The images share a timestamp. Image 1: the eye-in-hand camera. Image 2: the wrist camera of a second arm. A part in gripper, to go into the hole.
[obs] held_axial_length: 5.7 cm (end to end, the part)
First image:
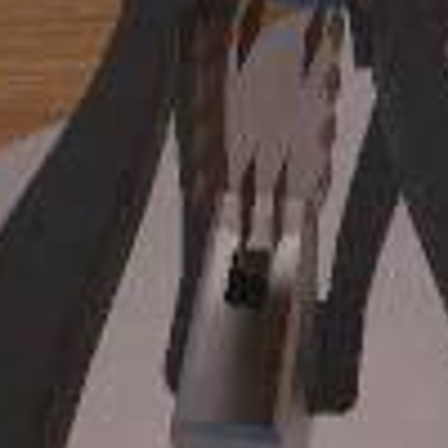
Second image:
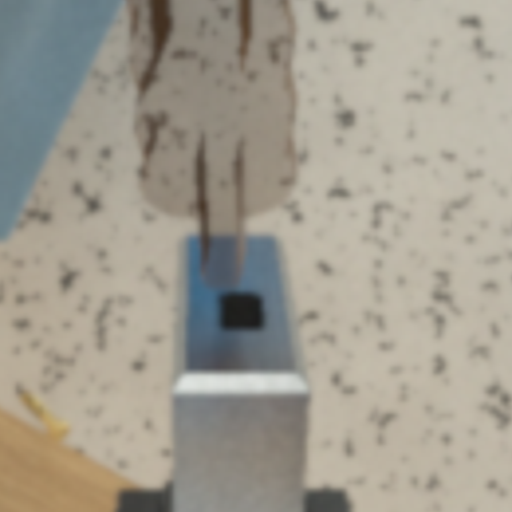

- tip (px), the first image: (260, 253)
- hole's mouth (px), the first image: (247, 277)
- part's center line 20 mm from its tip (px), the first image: (266, 127)
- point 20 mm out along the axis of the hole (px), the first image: (238, 178)
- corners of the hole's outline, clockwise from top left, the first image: (233, 246), (272, 249), (262, 309), (222, 305)
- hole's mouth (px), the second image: (241, 311)
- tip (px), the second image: (224, 267)
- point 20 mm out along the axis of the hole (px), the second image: (244, 128)
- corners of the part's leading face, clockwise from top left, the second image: (212, 246), (246, 247), (238, 289), (202, 288)
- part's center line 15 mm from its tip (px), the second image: (218, 138)
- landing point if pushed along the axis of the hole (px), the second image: (224, 312)
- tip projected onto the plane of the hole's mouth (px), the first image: (262, 277)

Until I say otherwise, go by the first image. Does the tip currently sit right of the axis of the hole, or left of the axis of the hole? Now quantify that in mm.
2 mm right

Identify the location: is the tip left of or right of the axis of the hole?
right

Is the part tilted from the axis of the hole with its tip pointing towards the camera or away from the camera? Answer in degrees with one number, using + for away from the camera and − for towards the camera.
-9

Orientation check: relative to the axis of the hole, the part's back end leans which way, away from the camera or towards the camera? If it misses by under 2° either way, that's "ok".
away

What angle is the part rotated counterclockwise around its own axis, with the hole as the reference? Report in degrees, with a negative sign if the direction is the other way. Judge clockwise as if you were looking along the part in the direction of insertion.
-8

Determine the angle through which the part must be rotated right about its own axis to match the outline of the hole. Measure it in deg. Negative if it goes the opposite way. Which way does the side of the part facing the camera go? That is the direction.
8

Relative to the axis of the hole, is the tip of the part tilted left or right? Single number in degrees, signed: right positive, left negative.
-5

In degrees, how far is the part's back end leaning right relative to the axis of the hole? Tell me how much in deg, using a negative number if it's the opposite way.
5

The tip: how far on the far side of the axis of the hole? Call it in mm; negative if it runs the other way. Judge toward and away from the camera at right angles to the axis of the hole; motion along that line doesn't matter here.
0

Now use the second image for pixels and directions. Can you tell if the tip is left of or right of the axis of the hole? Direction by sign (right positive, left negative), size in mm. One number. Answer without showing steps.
-2

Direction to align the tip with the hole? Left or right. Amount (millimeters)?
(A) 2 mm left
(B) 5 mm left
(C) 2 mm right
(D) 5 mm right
C
